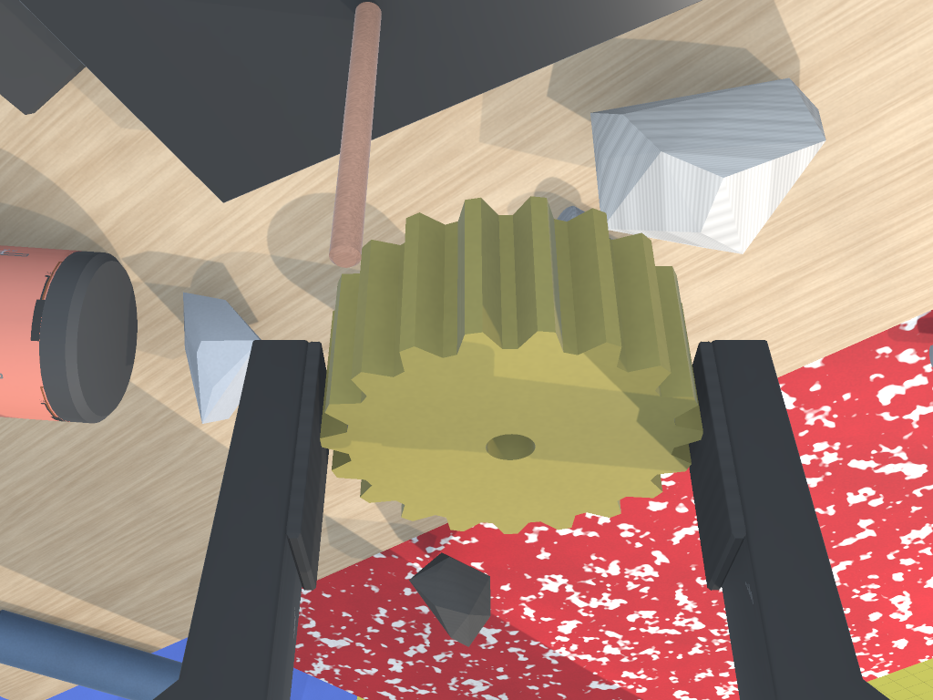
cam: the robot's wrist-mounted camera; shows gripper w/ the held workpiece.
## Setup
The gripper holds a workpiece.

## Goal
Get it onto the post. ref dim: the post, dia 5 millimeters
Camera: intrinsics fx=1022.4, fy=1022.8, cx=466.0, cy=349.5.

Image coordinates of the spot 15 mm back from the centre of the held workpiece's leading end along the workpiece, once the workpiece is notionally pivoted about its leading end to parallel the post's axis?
(509,418)
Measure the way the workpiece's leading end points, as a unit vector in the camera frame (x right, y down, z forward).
[0.00, -0.80, 0.60]
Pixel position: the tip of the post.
(344,260)
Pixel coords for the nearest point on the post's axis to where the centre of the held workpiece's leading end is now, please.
(332,385)
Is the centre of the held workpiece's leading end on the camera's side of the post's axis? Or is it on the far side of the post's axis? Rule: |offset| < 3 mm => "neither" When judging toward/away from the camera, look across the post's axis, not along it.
camera's side
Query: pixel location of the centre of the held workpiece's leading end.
(506,320)
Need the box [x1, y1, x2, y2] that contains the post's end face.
[333, 252, 356, 267]
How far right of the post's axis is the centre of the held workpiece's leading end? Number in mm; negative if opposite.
+23.0
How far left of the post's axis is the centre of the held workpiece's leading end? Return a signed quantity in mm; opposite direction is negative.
-23.0
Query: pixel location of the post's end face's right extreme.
(356,260)
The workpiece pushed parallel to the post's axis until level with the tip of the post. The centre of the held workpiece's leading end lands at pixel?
(502,191)
